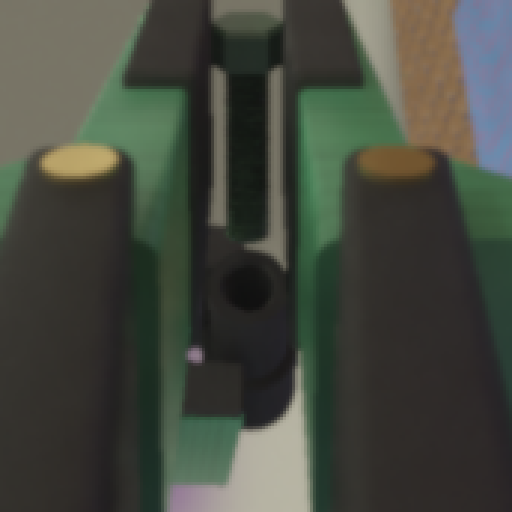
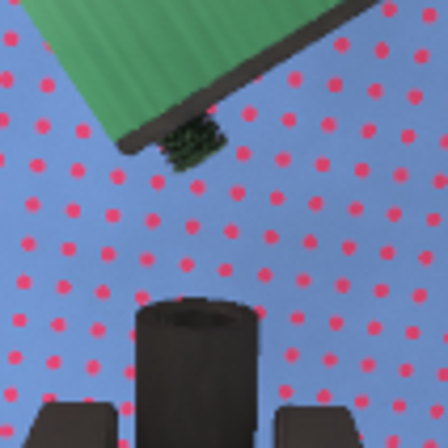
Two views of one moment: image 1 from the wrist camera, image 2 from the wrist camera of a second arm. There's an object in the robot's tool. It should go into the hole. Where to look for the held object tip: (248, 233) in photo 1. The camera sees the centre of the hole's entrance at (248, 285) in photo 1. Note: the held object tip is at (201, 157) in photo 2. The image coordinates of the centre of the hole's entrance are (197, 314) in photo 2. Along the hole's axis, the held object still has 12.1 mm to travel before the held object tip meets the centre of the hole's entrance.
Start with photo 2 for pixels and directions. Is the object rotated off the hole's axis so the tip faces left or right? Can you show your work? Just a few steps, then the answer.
Tip at (201, 157)
10 mm back along its center line: (128, 40)
If it were straight, that would be at (203, 19)
The difference has a component of 74.9 px left
At about 14.03 px/mm, that's 74.9 / 14.03 = 5.3 mm
Its back end leans asin(5.3 / 10) = 32° that way, so its tip points right
So: Right
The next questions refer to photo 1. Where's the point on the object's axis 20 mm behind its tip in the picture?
(247, 61)
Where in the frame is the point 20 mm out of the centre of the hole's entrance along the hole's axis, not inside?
(247, 194)
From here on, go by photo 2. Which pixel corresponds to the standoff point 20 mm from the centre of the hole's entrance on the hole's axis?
(201, 49)
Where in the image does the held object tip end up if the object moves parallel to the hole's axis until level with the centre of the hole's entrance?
(199, 315)
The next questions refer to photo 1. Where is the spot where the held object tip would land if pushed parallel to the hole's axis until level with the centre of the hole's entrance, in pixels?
(248, 286)
